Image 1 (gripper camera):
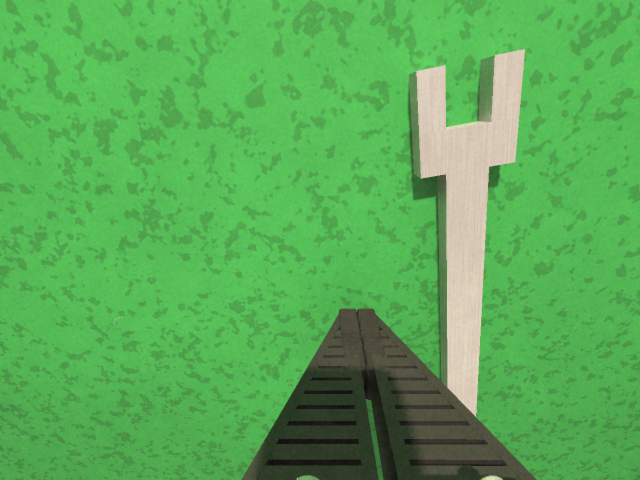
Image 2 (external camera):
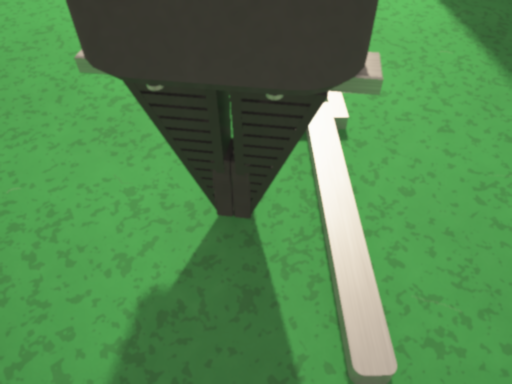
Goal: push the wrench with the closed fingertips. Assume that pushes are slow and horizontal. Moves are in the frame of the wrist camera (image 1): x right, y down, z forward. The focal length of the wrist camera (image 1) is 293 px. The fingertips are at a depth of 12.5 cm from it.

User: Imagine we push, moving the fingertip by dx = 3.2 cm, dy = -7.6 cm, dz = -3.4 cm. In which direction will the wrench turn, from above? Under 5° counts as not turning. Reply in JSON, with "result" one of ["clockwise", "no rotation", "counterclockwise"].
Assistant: {"result": "clockwise"}

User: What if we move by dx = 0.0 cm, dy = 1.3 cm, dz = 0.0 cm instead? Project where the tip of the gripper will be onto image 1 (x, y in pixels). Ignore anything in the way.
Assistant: [356, 351]
